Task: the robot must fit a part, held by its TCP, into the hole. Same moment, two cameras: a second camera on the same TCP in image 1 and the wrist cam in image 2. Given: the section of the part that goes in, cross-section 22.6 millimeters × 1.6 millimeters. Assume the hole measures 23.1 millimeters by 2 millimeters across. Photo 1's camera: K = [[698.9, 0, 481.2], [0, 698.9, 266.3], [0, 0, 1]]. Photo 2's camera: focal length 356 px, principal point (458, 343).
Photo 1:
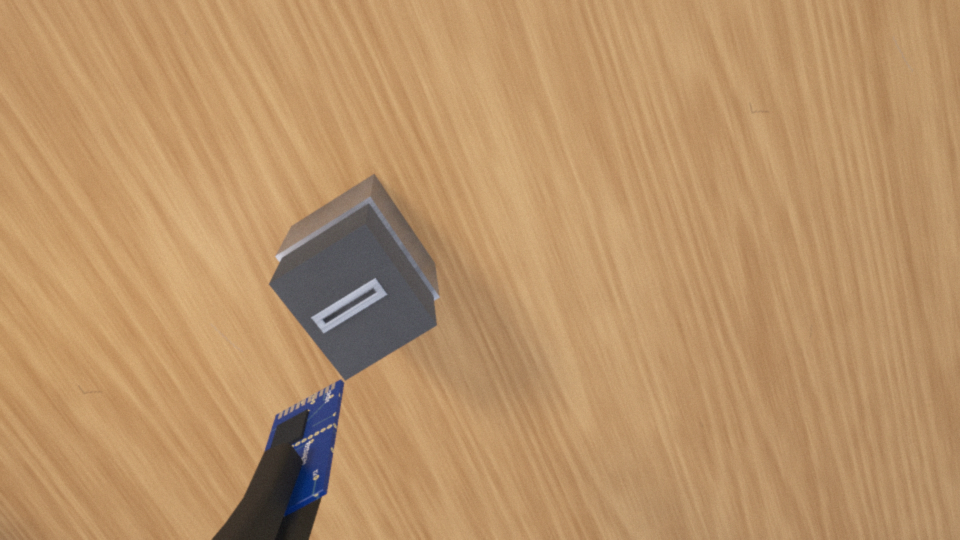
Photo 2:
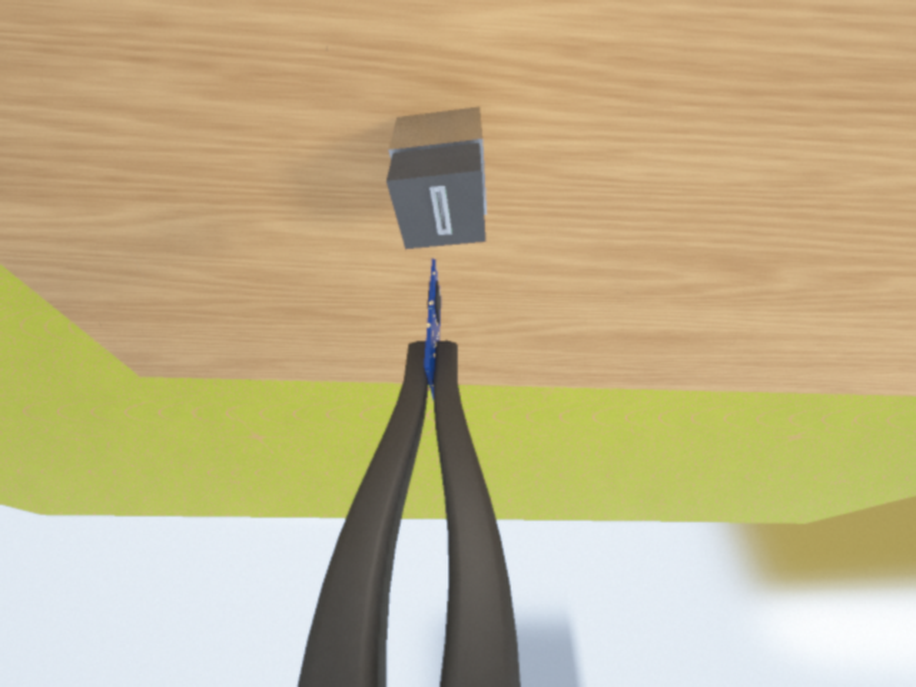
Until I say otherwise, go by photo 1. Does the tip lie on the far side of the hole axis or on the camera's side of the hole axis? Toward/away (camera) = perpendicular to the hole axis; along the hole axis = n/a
far side
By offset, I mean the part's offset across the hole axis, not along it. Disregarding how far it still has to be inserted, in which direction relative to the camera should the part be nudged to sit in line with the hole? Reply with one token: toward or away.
toward
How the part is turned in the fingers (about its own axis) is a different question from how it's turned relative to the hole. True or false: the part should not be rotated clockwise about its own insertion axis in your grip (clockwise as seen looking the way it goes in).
False
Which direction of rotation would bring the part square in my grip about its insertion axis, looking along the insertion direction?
Clockwise
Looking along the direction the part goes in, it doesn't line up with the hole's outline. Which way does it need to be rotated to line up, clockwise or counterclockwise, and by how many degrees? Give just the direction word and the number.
counterclockwise 3
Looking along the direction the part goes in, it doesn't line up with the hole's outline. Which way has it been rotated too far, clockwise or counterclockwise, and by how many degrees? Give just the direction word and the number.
clockwise 3
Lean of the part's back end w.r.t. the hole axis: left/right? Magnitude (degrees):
0°
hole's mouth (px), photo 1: (349, 306)
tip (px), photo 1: (310, 398)
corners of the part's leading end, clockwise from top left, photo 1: (275, 414), (341, 378), (344, 382), (279, 418)
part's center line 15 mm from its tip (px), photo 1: (303, 426)
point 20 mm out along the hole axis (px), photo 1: (345, 328)
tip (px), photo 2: (436, 279)
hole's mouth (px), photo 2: (441, 212)
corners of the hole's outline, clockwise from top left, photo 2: (436, 192), (439, 192), (446, 230), (442, 230)
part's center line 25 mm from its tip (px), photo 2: (434, 324)
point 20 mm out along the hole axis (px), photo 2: (440, 234)
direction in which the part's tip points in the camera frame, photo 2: [0.00, -0.79, 0.61]
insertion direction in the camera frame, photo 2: [0.00, -0.79, 0.61]
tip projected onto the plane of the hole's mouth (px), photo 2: (441, 198)
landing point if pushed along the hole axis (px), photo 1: (330, 315)
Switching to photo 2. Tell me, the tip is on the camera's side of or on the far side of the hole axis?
camera's side
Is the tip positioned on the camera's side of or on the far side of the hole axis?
camera's side
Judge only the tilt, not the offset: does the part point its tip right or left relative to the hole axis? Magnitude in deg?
0°
